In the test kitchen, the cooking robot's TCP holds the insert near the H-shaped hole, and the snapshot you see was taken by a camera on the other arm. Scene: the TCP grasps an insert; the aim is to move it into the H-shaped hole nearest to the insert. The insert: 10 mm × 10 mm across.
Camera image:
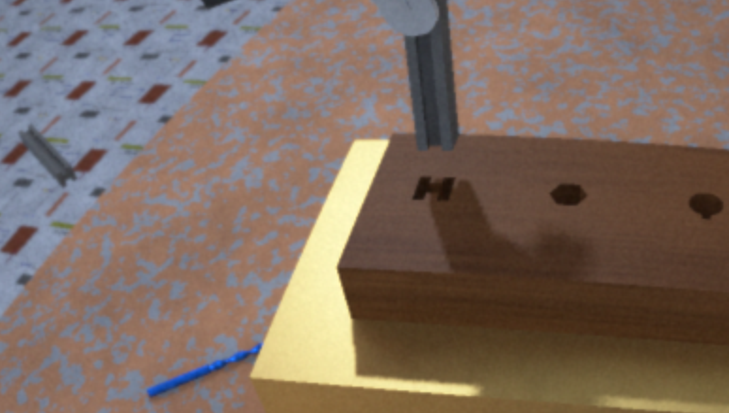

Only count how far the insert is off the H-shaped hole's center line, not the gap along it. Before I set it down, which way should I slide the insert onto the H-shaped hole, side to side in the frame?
Left

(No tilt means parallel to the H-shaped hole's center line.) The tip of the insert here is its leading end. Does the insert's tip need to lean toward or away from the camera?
It needs to lean away from the camera.

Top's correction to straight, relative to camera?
10° toward the camera.

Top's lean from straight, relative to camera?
10° away from the camera.

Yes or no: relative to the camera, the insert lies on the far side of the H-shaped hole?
Yes

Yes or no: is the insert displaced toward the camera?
No

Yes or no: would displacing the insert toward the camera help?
Yes
